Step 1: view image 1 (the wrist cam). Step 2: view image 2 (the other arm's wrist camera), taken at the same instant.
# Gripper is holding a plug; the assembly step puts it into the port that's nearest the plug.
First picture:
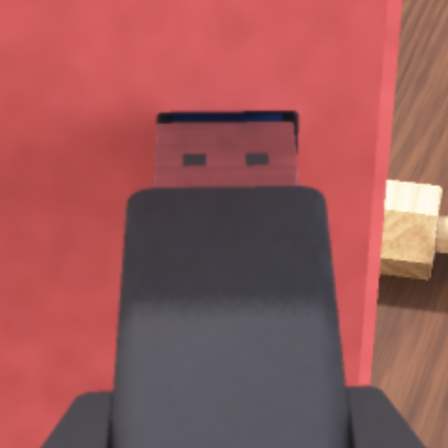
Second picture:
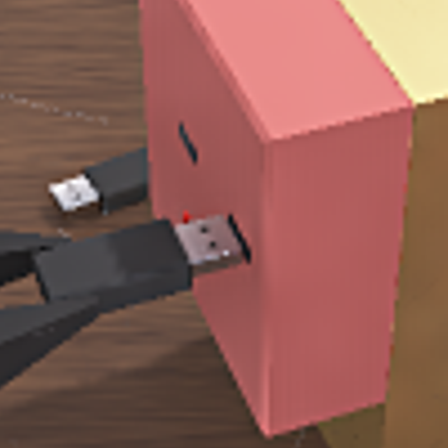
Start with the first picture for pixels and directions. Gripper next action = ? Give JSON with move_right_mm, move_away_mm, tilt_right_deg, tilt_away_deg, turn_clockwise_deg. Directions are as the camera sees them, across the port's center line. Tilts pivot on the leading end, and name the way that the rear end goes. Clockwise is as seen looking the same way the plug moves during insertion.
{"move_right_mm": 0.2, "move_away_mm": 0.1, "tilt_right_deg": 0, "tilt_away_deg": 0, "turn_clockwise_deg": 0}
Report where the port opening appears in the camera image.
[228, 135]
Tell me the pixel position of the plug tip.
[225, 142]
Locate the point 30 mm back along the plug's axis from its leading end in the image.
[229, 384]
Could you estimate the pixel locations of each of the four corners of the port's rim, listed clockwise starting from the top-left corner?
[156, 112], [299, 110], [297, 157], [159, 159]
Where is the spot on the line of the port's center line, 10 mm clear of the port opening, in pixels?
[229, 203]
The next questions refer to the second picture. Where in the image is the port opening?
[239, 238]
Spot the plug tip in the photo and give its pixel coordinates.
[233, 238]
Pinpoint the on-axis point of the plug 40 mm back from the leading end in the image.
[52, 286]
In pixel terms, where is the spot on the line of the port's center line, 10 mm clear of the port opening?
[195, 249]
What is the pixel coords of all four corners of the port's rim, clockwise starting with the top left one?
[229, 210], [249, 249], [249, 265], [229, 227]
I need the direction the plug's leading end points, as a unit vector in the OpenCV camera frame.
[0.93, -0.25, 0.27]
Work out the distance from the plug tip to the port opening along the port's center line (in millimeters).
1 mm
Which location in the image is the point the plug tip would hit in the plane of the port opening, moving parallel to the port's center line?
[239, 237]
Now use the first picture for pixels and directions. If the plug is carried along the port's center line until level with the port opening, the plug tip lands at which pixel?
[225, 134]
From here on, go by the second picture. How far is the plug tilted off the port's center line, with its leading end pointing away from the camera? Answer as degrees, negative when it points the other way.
0
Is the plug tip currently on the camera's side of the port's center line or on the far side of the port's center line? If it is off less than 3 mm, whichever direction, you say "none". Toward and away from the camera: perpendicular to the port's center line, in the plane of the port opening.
none
